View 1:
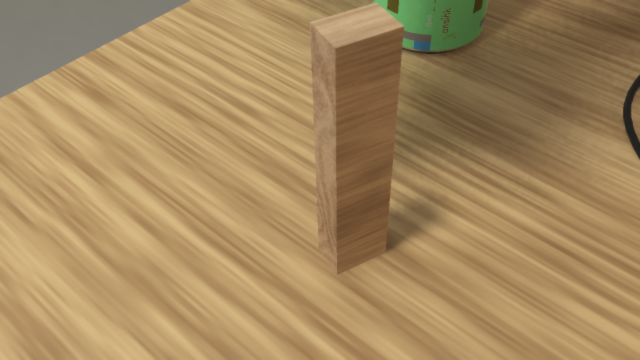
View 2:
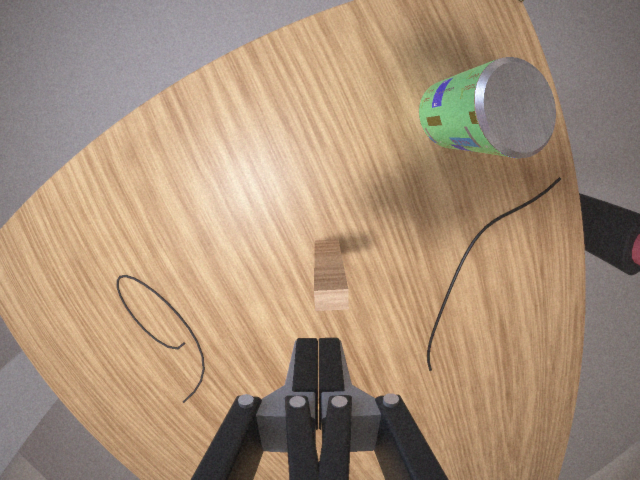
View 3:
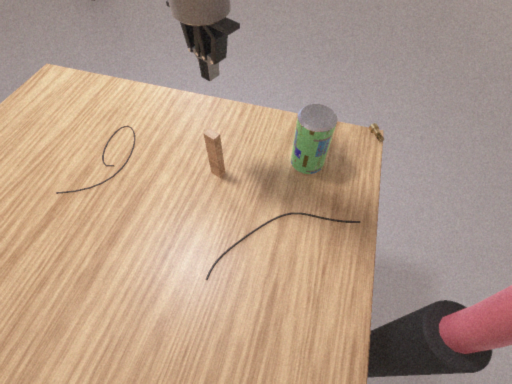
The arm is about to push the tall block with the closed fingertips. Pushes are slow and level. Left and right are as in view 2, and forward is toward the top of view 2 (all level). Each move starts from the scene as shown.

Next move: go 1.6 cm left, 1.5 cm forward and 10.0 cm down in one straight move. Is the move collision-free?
Yes

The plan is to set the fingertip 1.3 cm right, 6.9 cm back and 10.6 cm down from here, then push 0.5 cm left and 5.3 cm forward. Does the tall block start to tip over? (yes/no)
yes
